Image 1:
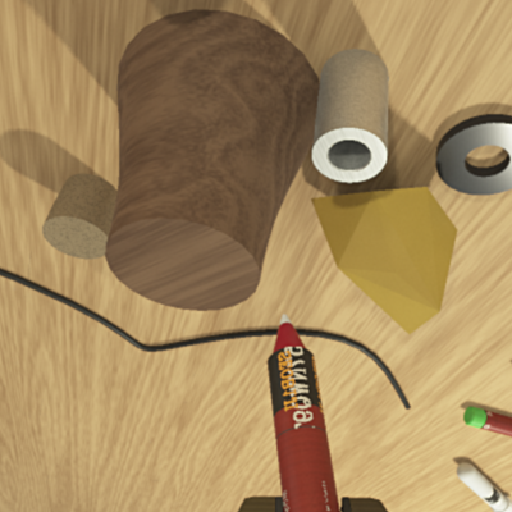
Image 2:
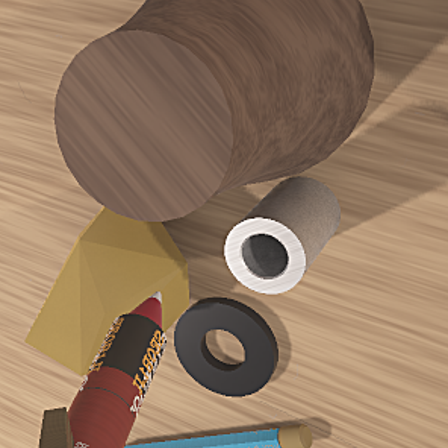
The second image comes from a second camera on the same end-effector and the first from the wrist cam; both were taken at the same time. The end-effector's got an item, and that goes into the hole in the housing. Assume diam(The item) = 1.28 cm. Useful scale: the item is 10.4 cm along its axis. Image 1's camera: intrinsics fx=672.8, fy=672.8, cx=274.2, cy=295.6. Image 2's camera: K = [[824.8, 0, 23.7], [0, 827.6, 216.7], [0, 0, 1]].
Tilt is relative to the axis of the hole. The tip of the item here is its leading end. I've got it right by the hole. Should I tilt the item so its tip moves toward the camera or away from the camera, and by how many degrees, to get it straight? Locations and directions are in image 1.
Tip toward the camera, 7°
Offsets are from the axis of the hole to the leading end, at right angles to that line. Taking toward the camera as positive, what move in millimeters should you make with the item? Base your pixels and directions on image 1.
4.7 mm
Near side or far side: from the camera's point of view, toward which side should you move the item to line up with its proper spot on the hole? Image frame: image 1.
Near side
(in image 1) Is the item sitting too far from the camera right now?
Yes
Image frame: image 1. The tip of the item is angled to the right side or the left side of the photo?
It is angled to the left side.
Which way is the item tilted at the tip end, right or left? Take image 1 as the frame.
Left
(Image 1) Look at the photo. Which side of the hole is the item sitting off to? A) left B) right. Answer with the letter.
A
